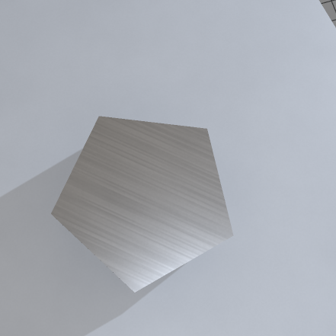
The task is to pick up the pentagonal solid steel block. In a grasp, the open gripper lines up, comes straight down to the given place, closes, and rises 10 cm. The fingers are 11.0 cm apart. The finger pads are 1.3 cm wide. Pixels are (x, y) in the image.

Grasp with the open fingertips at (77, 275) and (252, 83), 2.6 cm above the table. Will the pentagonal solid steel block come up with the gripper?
Yes
